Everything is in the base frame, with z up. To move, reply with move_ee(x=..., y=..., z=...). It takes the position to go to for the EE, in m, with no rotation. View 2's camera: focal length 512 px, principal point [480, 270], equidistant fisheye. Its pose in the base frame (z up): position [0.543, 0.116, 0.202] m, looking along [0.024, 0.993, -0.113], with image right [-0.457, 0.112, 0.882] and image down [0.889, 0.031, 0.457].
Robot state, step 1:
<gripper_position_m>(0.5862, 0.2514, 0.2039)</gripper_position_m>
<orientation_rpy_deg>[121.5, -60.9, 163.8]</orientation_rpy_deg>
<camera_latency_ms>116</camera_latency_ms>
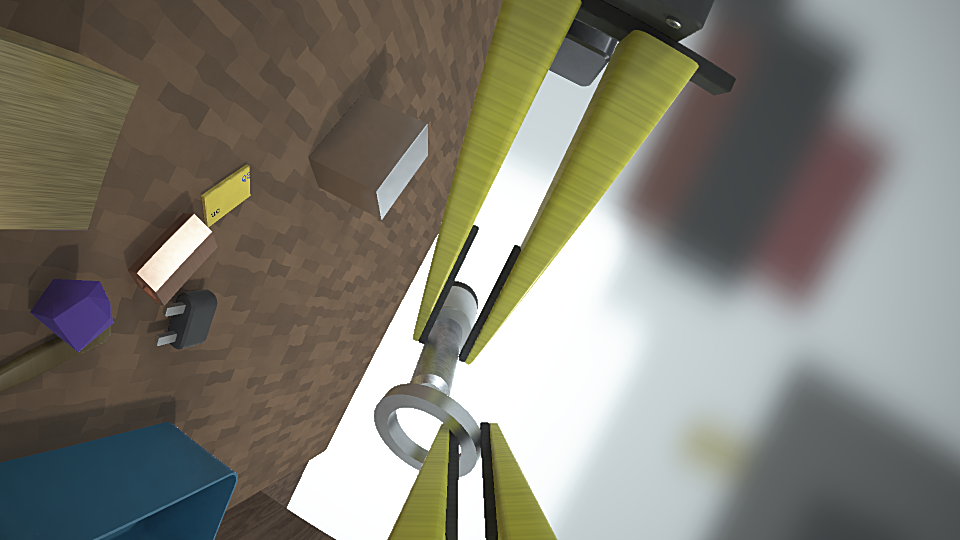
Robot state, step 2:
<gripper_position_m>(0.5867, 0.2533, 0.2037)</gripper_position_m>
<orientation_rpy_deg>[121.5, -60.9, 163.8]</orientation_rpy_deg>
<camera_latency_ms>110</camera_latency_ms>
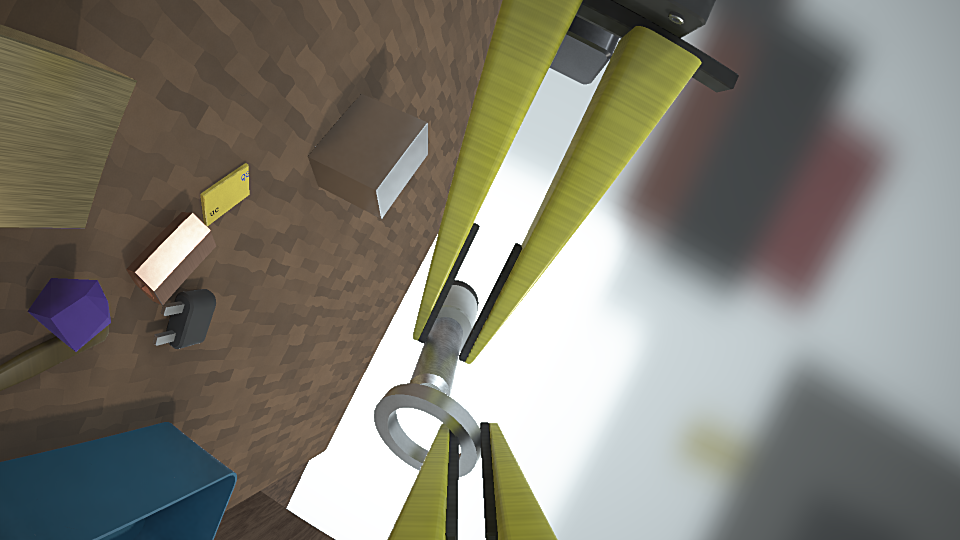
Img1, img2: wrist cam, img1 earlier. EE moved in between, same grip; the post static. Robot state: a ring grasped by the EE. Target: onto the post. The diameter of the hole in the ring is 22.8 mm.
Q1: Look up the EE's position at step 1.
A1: (0.5862, 0.2514, 0.2039)

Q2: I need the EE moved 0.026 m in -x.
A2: move_ee(x=0.5607, y=0.2533, z=0.2037)

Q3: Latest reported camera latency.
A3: 110 ms
